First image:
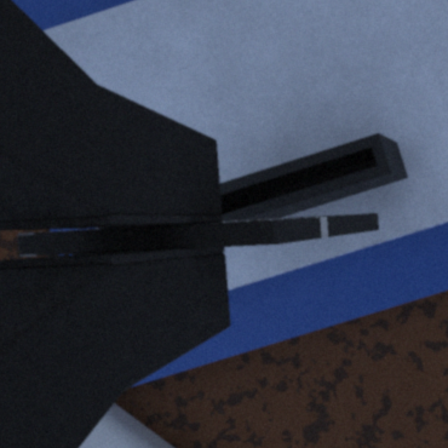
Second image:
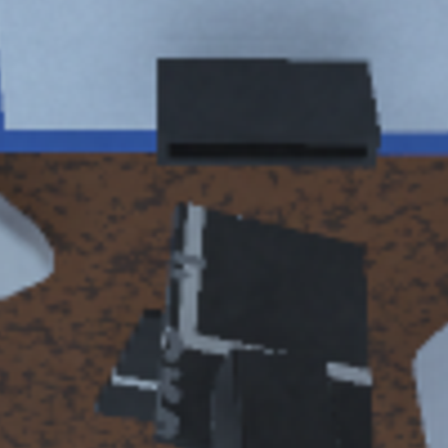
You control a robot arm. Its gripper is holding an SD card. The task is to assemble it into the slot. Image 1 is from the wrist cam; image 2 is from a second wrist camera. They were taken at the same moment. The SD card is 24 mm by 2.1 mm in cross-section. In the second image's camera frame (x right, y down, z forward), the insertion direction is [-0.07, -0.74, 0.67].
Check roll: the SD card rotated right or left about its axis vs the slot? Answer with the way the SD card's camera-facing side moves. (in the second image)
right
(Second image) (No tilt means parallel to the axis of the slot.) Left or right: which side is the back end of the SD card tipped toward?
Left
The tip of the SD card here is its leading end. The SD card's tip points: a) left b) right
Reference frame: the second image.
b
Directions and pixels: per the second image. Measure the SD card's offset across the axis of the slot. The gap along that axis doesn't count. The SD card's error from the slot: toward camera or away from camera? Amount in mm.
Away from camera, 5.8 mm.
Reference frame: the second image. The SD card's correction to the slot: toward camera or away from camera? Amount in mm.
Toward camera, 5.8 mm.
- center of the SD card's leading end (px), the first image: [285, 226]
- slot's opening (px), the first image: [287, 184]
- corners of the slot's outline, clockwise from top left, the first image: [197, 202], [371, 146], [377, 165], [203, 220]
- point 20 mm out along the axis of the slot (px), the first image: [231, 176]
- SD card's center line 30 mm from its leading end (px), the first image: [156, 237]
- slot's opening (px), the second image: [268, 151]
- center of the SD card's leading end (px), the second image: [270, 227]
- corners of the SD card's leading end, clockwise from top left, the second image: [178, 200], [364, 243], [358, 253], [173, 211]
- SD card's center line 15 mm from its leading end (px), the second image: [268, 327]
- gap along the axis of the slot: 7.3 mm
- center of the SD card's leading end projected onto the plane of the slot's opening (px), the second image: [266, 183]
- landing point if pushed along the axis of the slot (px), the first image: [301, 225]
